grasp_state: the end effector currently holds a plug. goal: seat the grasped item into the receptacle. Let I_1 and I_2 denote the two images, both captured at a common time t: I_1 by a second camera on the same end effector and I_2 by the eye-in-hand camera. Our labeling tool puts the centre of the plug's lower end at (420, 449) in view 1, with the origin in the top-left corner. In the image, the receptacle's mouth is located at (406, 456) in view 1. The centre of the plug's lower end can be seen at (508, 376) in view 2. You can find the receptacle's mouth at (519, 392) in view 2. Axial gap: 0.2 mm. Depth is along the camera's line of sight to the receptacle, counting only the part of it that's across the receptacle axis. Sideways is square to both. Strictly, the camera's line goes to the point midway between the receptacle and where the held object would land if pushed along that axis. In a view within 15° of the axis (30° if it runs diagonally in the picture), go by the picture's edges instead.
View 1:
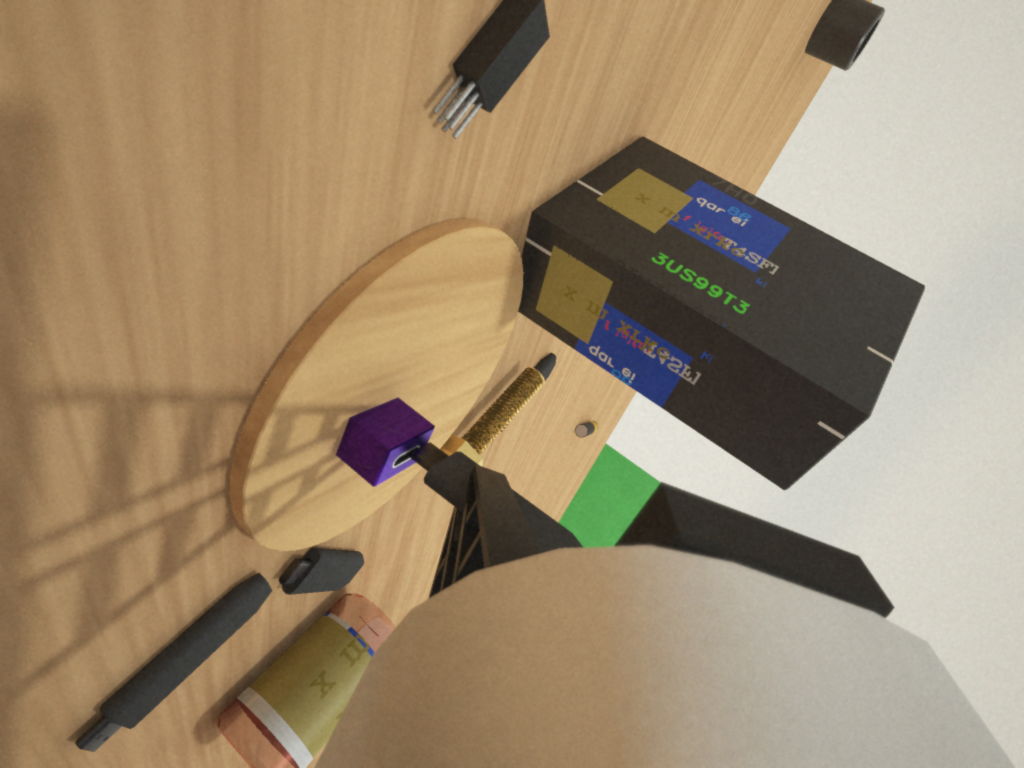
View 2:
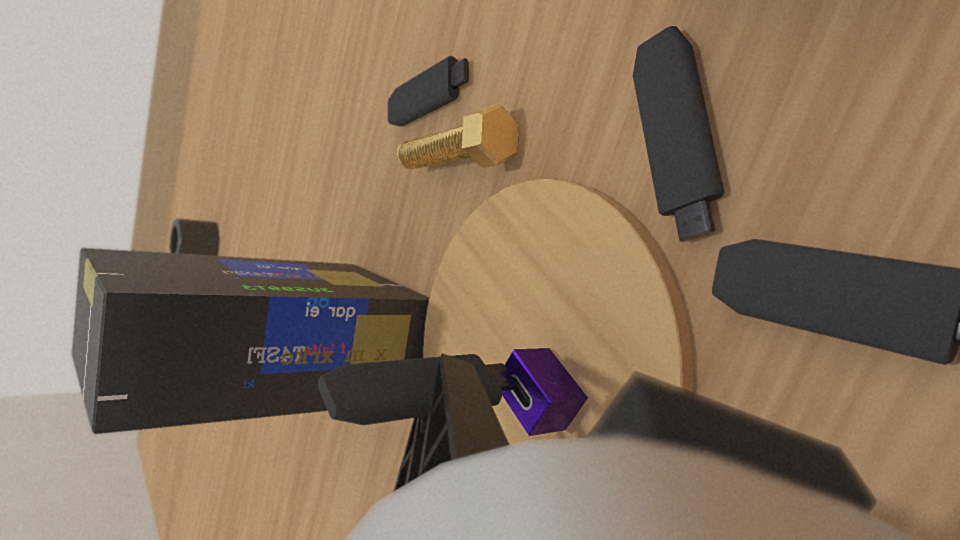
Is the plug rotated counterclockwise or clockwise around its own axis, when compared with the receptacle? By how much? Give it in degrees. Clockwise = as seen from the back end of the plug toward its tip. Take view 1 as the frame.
0 deg
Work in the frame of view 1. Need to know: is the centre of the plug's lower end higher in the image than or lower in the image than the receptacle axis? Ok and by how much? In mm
Higher, 3.3 mm
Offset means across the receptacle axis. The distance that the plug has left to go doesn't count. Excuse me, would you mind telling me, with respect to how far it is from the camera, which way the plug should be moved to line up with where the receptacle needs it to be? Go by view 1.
Nearer the camera
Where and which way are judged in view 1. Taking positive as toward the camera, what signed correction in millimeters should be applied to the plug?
+4.1 mm
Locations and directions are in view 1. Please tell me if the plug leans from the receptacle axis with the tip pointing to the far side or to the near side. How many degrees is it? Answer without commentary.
Far side, 2 deg
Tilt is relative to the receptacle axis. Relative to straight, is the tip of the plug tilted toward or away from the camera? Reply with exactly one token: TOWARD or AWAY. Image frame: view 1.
AWAY
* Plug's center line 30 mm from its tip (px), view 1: (517, 522)
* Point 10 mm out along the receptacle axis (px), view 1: (437, 481)
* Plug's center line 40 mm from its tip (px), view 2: (360, 393)
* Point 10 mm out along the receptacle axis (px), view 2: (487, 395)
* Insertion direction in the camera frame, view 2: [0.78, 0.05, 0.62]
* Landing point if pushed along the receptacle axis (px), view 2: (509, 376)
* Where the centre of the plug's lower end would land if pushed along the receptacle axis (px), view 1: (419, 449)
